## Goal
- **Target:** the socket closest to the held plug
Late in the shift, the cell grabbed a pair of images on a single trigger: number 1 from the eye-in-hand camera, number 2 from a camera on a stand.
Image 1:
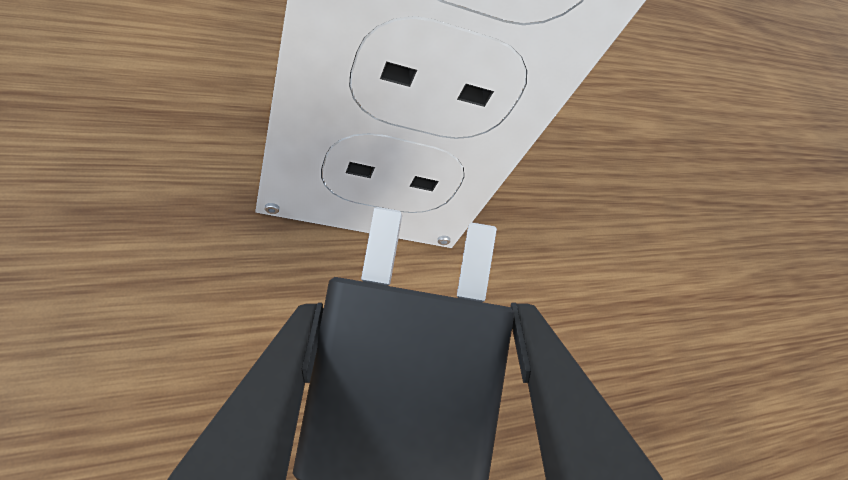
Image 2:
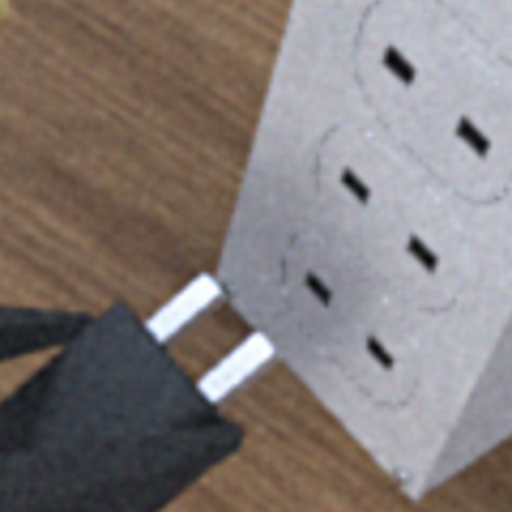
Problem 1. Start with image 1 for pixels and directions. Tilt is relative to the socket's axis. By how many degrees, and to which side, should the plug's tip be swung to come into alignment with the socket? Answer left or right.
11 degrees, left

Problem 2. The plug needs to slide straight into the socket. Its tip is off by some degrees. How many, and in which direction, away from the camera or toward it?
25 degrees, toward the camera.

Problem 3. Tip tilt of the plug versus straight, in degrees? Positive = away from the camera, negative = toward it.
-25°

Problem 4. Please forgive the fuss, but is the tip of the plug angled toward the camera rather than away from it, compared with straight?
Yes

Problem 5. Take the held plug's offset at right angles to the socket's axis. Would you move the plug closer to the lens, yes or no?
Yes

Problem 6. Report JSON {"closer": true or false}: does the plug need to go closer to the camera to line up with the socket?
{"closer": true}

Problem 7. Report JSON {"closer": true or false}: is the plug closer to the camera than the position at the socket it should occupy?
{"closer": false}

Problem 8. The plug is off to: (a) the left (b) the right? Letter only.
a

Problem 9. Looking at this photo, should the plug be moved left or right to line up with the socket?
It should be moved right.

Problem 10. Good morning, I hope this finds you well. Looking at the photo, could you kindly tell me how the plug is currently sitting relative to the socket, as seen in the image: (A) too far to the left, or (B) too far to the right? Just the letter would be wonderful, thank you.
A
